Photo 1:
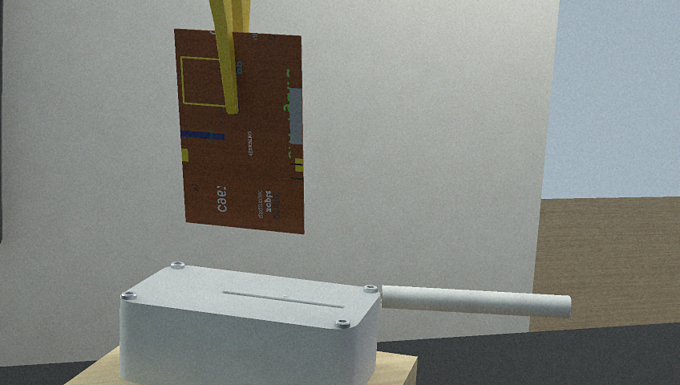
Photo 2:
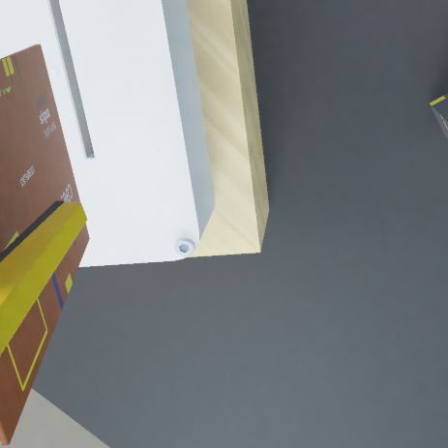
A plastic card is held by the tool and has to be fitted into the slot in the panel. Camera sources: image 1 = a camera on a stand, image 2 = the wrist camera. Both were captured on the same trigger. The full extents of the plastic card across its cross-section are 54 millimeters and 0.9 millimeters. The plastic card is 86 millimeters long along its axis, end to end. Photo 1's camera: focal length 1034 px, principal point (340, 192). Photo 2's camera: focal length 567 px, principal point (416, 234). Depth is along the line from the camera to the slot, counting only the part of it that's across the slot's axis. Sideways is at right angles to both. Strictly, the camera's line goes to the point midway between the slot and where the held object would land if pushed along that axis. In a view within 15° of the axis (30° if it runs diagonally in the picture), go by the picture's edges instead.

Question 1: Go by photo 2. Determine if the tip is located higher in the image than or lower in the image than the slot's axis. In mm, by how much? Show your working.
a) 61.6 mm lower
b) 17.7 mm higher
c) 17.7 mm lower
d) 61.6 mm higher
Tip at (65, 148), slot at (70, 70)
Gap along the axis ≈ 32.0 mm
Pushed straight in, it lands at (104, 122)
Its miss has a component of 62.6 px toward the bottom of the picture
Scale that way ≈ 3.54 px/mm
Offset = 62.6 / 3.54 = 17.7 mm
=> c
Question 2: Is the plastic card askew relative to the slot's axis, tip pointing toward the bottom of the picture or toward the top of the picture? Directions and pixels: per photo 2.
up
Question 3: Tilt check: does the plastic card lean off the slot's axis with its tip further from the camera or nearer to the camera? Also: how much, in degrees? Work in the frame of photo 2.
further, 10 degrees
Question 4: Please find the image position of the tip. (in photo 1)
(244, 228)
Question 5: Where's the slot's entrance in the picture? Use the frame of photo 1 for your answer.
(281, 299)
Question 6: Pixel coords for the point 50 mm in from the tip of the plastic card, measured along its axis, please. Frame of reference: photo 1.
(240, 117)
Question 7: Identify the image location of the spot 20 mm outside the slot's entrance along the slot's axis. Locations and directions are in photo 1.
(283, 255)
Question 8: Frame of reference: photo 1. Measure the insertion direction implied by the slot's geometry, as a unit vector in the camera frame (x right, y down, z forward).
[-0.05, 0.98, 0.20]
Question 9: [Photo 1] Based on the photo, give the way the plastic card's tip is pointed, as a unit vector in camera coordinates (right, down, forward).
[0.00, 0.93, 0.37]
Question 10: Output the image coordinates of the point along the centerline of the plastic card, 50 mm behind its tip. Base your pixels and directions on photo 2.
(16, 212)
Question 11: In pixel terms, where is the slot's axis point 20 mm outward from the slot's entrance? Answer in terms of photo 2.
(41, 80)
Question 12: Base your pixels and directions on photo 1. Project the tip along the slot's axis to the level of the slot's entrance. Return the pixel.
(241, 299)
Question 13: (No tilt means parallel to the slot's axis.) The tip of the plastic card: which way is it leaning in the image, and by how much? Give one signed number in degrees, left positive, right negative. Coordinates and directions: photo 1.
-4°
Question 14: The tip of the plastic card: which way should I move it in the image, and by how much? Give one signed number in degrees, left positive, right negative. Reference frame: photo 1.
4°
